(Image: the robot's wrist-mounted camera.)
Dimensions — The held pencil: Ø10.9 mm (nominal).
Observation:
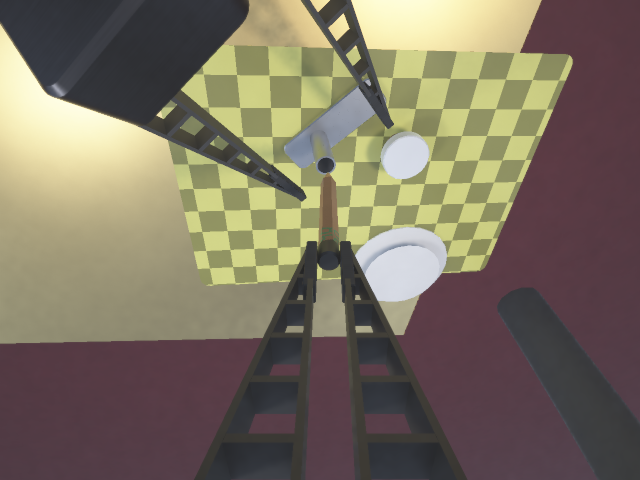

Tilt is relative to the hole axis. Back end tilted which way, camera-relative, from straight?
Toward the camera.
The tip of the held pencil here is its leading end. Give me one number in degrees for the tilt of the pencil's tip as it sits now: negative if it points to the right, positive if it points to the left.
-4.8°
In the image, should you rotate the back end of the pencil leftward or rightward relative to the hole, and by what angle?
Rightward, 4.8°
